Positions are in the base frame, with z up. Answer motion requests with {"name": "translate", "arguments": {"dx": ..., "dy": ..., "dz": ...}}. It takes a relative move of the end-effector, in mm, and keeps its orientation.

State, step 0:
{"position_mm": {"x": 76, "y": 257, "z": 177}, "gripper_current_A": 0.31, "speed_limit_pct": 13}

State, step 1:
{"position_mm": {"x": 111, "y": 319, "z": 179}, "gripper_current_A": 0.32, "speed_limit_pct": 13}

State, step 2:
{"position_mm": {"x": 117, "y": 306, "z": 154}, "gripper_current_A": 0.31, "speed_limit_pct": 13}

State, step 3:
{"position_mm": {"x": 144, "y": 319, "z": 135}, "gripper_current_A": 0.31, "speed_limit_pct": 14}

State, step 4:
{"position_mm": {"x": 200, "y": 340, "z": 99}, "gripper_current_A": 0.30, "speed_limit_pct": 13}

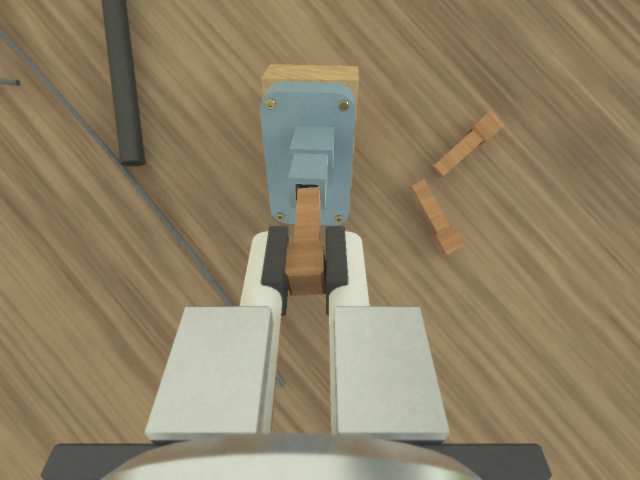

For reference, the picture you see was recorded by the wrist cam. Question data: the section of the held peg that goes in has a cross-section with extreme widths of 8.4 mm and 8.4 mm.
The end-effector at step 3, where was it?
{"x": 144, "y": 319, "z": 135}

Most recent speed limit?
13%
